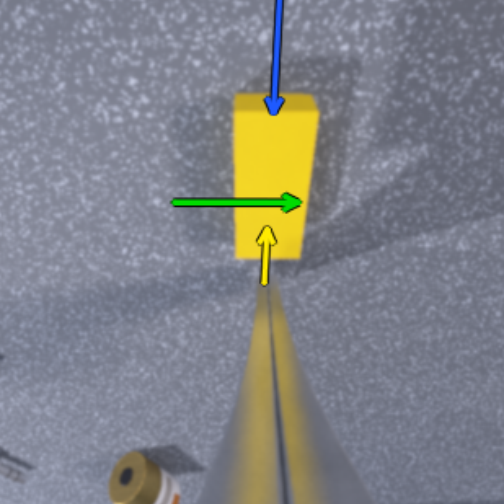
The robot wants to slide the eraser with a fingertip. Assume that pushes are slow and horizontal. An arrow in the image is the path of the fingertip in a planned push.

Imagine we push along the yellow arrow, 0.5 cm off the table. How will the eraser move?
It slides along with almost no turn.
